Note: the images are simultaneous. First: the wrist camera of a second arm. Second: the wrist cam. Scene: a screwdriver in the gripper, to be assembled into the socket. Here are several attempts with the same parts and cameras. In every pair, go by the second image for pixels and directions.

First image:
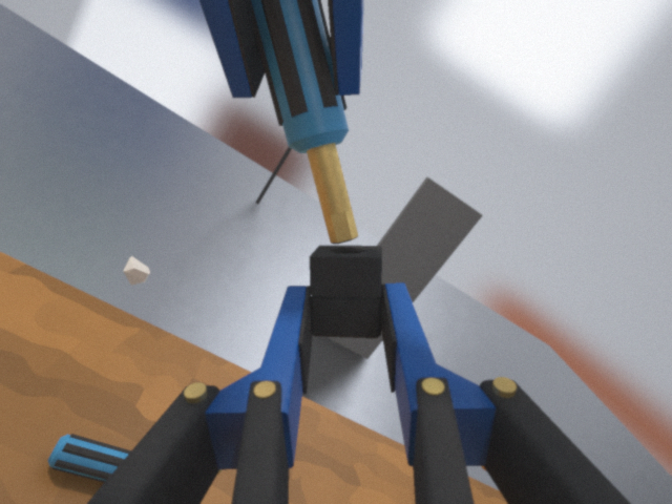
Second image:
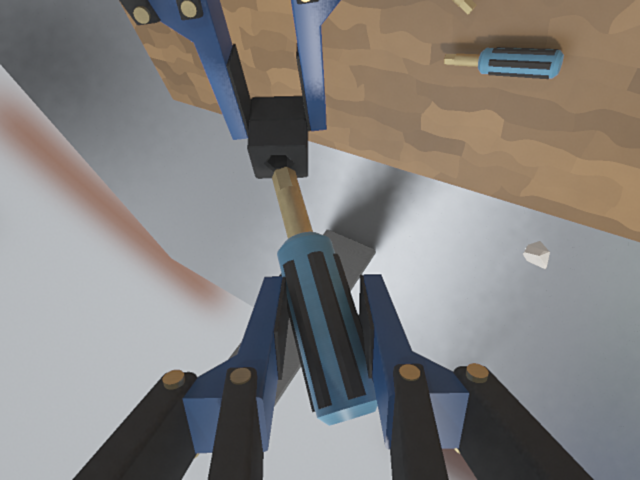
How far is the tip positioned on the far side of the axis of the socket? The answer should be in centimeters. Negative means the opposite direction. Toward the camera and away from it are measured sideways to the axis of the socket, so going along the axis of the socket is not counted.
0.3
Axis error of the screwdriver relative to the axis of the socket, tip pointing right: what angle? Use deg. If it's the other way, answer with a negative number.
-14.2
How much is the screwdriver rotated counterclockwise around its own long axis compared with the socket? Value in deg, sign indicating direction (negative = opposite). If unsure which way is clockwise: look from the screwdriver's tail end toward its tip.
7.8
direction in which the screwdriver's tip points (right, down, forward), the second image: [-0.26, -0.87, 0.42]

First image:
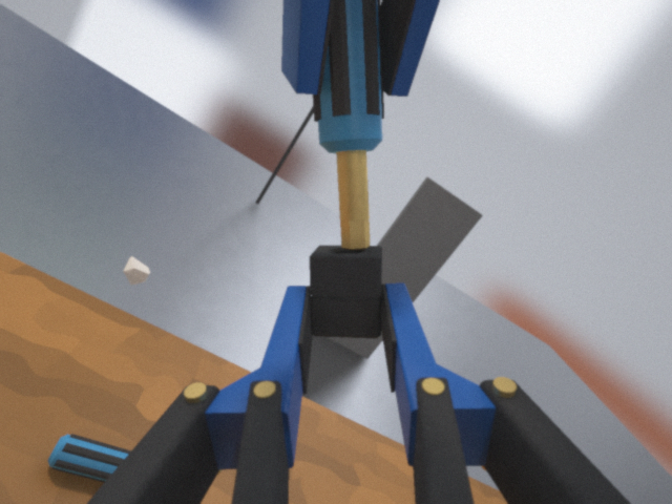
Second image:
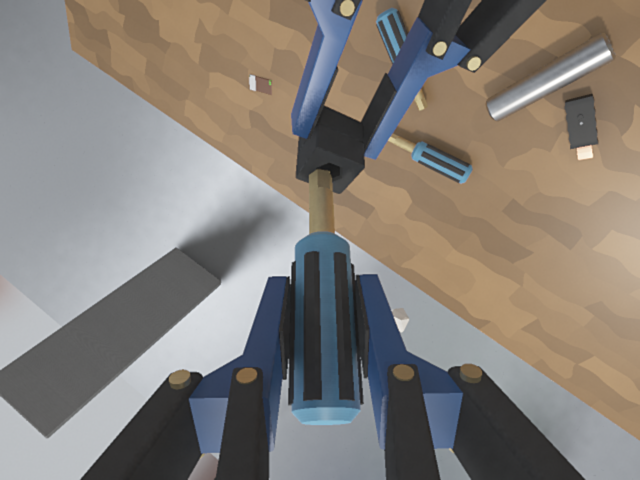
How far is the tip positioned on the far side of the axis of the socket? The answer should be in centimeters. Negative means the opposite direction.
0.1
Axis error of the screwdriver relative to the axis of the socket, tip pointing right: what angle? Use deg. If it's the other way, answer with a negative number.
-2.6
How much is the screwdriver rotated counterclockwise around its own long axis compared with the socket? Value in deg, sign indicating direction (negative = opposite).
13.0
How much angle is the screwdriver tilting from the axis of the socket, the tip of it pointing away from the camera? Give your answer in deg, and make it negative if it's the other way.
-1.5
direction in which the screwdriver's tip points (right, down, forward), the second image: [-0.02, -0.86, 0.51]

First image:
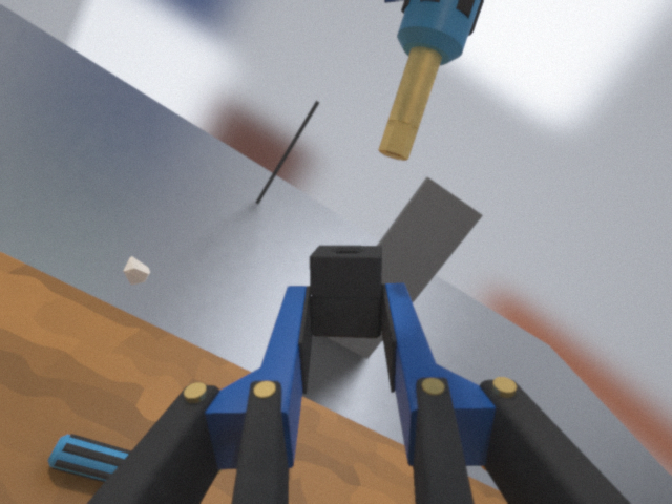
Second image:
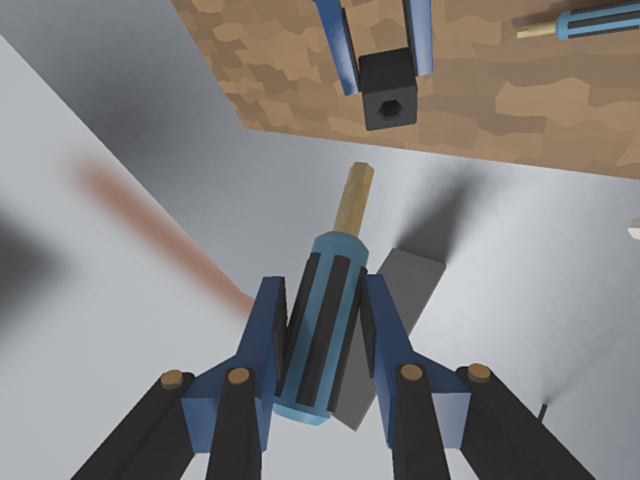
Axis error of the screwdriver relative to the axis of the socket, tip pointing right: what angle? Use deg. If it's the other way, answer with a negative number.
17.6
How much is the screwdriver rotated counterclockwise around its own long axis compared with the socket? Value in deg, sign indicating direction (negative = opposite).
0.4
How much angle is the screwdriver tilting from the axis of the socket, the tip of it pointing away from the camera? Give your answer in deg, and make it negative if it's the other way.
-5.3
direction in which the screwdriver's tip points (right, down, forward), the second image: [0.26, -0.90, 0.35]

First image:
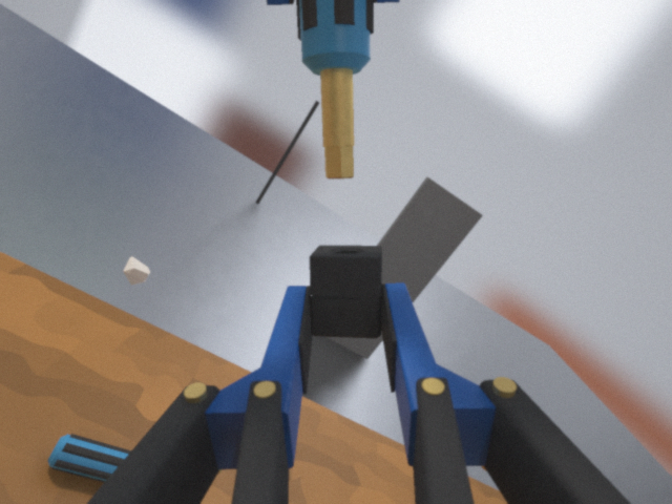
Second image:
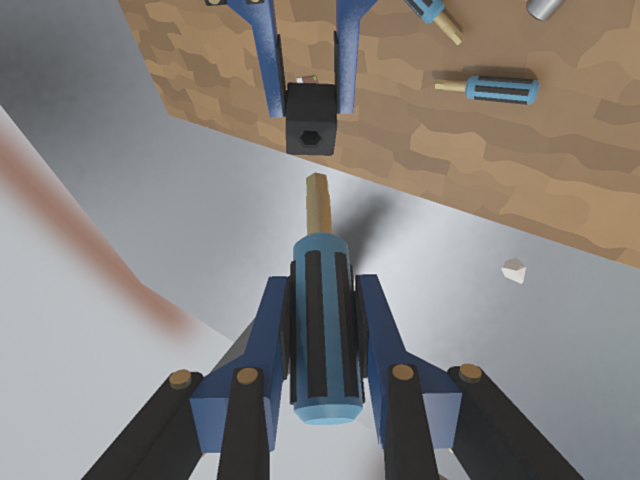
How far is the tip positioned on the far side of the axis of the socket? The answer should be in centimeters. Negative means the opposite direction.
-0.1
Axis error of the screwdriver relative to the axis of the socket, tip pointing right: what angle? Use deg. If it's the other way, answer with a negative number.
-1.3
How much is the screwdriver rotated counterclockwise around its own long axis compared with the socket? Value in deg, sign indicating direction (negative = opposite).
-16.4
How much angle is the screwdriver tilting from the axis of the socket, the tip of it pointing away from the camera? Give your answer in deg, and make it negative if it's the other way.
2.1
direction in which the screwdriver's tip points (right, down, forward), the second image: [-0.04, -0.84, 0.54]

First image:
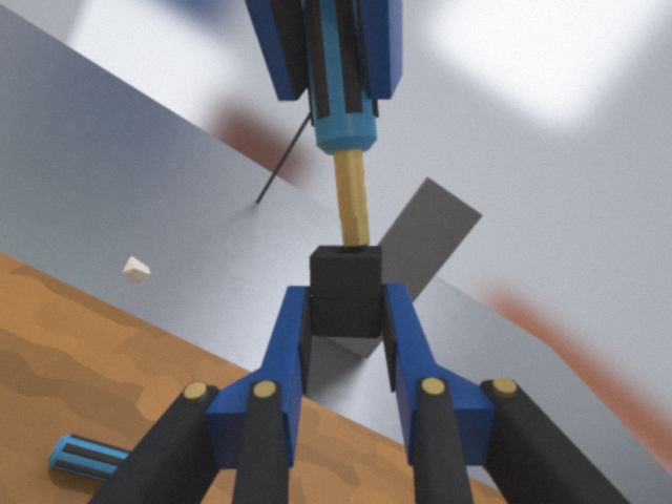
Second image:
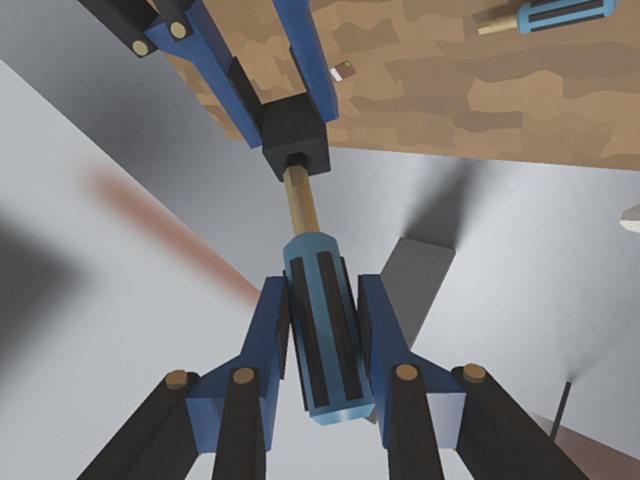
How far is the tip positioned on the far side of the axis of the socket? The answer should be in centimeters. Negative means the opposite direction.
0.5
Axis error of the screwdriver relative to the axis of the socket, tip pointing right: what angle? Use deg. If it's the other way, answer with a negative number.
-7.0
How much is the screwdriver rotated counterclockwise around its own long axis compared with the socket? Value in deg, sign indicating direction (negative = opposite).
-14.4
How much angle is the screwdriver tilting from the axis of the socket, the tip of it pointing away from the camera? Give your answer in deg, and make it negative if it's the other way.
-3.0
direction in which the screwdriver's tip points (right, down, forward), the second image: [-0.19, -0.88, 0.43]

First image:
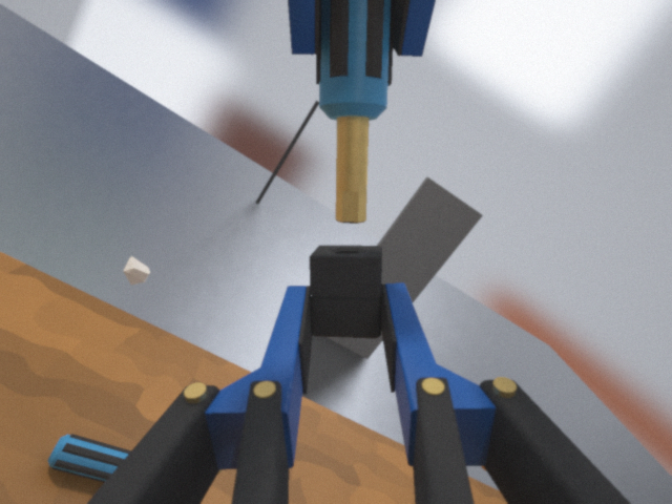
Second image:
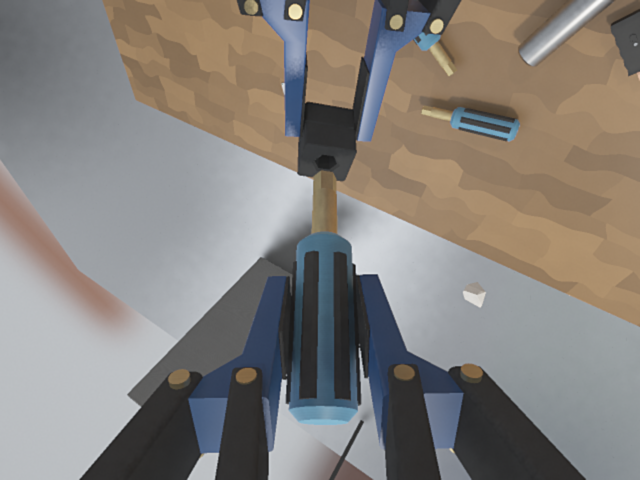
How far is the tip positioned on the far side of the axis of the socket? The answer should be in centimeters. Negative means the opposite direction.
-0.3
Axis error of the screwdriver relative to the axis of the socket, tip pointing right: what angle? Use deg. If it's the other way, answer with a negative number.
1.0
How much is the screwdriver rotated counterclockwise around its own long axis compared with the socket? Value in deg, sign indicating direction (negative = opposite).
1.2
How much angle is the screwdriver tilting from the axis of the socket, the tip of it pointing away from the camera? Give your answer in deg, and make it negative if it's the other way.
0.6
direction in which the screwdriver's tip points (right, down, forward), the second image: [0.01, -0.85, 0.52]
